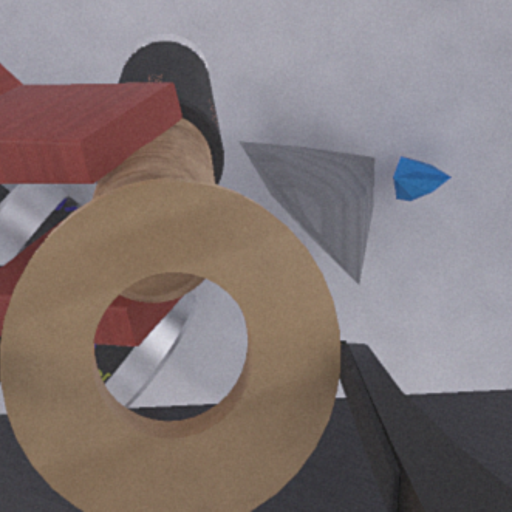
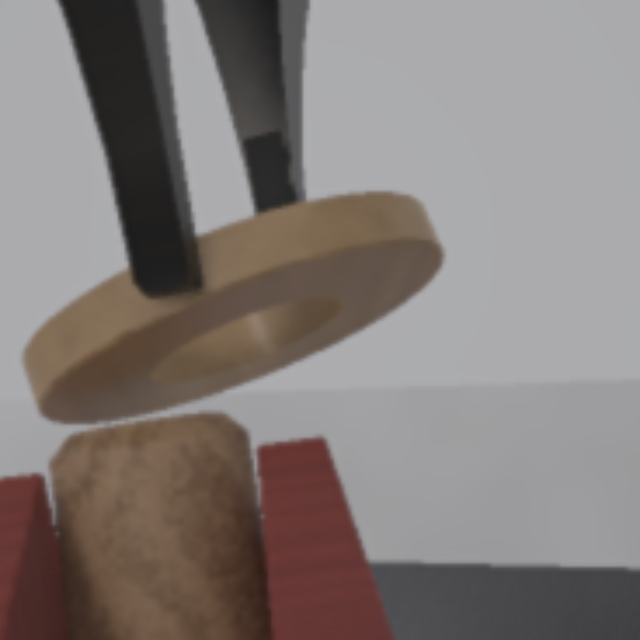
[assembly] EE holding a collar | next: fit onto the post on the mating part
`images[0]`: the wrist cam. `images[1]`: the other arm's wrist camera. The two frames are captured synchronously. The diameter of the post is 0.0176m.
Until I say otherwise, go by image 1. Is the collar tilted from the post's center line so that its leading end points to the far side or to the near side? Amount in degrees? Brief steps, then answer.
If it were straight, the collar would be seen about 31° from end-on
It's seen about 17° from end-on
Its tail end leans 31 - 17 = 14° to the near side, so its leading end points to the far side
=> 14 deg to the far side
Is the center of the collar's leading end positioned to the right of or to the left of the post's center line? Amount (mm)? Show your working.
Leading end at (171, 341), post at (151, 244)
Gap along the axis ≈ 5.9 mm
Pushed straight on, it lands at (171, 316)
Its miss has a component of 23.3 px right
Scale that way ≈ 7.99 px/mm
Offset = 23.3 / 7.99 = 2.9 mm
=> 2.9 mm right
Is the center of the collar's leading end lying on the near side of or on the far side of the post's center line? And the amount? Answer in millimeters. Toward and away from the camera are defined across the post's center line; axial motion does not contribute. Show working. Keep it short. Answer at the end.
Image 1: leading end at (171, 341), post at (151, 244)
Image 2: leading end at (248, 341), post at (146, 423)
Let g be the gap along the axis, d the offset away from image 1's camera, and s the offset to the right in image 1
s ≈ 2.9 mm
In image 1 it looks 11.0 mm out along the axis: 0.41 g + 0.91 d - 0.03 s = 11.0
In image 2 it looks 5.9 mm out along the axis: 1.0 g + 0.02 d - 0.04 s = 5.9
Solving: g = 5.8 mm, d = 9.6 mm
=> 9.6 mm to the far side
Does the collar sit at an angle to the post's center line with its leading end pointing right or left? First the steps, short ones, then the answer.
Leading end at (171, 341)
10 mm back along its center line: (175, 371)
If it were straight, that would be at (170, 393)
The difference has a component of 4.4 px right
At about 9.47 px/mm, that's 4.4 / 9.47 = 0.5 mm
Its tail end leans asin(0.5 / 10) = 3° that way, so its leading end points left
=> Left
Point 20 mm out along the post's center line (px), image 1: (144, 330)
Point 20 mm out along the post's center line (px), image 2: (118, 205)
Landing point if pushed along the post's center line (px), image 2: (258, 406)
